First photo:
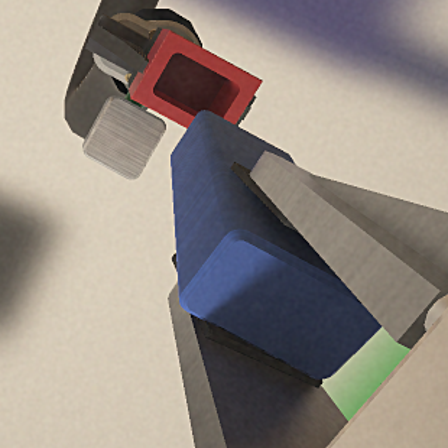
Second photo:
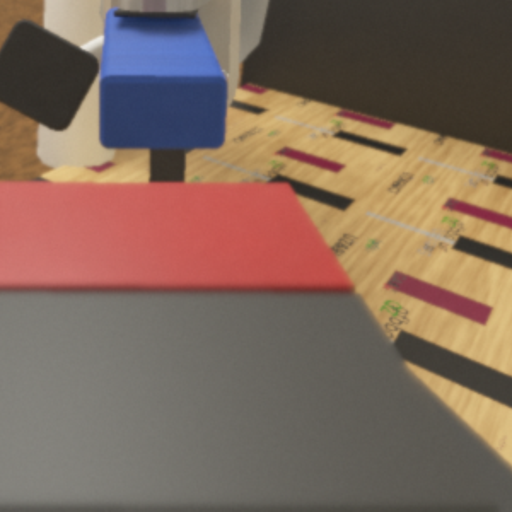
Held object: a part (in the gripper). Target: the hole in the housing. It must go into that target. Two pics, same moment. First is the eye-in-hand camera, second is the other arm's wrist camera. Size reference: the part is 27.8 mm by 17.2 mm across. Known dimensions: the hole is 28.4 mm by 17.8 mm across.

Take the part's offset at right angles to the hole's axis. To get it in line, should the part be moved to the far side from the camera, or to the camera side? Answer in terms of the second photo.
To the far side from the camera, 8 mm.
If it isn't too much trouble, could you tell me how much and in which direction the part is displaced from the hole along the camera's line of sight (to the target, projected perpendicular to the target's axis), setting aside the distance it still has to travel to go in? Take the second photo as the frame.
8 mm toward the camera
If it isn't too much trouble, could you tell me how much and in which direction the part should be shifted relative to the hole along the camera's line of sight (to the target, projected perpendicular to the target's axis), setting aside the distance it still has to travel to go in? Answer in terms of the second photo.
8 mm away from the camera
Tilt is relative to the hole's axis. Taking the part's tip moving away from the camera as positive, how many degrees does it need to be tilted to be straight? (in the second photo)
-8°
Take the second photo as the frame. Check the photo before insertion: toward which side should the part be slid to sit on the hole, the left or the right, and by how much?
The left, 7 mm
